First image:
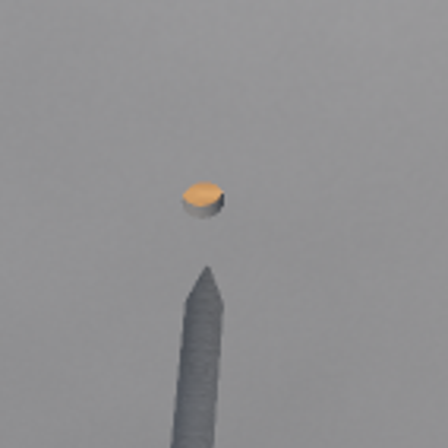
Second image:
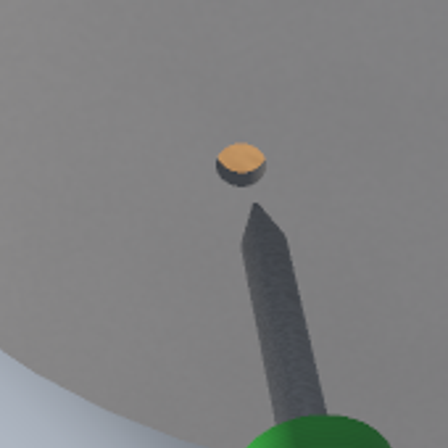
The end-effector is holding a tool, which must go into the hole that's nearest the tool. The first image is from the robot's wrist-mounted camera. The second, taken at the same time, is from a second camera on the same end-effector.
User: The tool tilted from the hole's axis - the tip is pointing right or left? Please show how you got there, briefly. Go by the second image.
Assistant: Tip at (255, 205)
20 mm back along its center line: (290, 367)
If it were straight, that would be at (254, 364)
The difference has a component of 36.3 px right
At about 14.54 px/mm, that's 36.3 / 14.54 = 2.5 mm
Its rear end leans asin(2.5 / 20) = 7° that way, so its tip points left
So: Left
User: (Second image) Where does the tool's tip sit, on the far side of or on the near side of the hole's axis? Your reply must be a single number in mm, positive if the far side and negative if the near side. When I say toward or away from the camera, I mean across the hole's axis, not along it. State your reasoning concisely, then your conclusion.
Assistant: The second image: tip at (255, 205), hole at (241, 165)
The first image: tip at (207, 268), hole at (203, 200)
Let g be the gap along the axis, d the offset away from the second image's camera, and s the offset to the right in the second image
s ≈ 1.2 mm
In the second image it looks 3.1 mm out along the axis: 0.53 g + 0.85 d - 0.01 s = 3.1
In the first image it looks 6.2 mm out along the axis: 0.55 g - 0.73 d + 0.4 s = 6.2
Solving: g = 8.3 mm, d = -1.5 mm
So: -1.5
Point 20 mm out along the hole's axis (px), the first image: (216, 329)
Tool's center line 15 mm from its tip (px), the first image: (198, 378)
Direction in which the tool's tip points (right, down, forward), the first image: [0.13, -0.72, 0.68]
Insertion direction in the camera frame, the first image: [0.02, -0.68, 0.73]
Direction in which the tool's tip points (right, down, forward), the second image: [-0.13, -0.63, 0.76]
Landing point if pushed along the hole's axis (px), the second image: (256, 149)
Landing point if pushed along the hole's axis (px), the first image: (202, 217)
